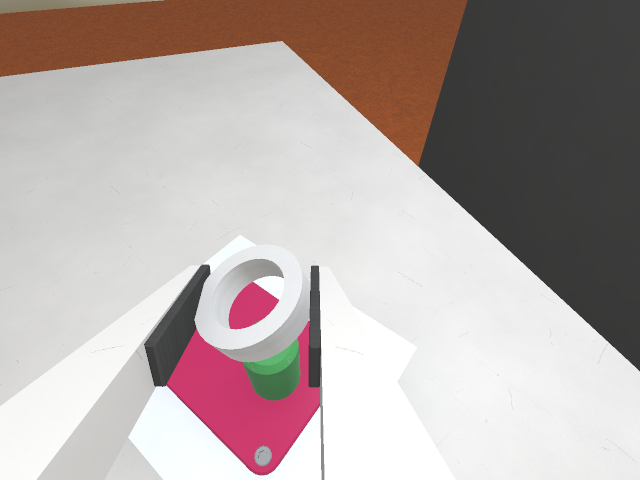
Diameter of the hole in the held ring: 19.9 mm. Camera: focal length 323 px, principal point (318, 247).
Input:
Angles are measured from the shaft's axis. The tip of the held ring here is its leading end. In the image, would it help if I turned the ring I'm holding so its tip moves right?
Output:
No
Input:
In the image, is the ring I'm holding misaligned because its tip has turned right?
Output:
Yes
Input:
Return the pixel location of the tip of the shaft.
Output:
(268, 342)
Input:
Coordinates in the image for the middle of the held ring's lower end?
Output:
(262, 307)
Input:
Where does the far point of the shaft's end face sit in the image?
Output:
(263, 321)
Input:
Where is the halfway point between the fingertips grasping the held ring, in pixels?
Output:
(261, 281)
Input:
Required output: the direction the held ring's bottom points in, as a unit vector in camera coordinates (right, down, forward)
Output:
[0.31, 0.60, 0.73]
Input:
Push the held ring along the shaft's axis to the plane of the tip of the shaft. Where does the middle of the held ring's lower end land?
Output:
(269, 342)
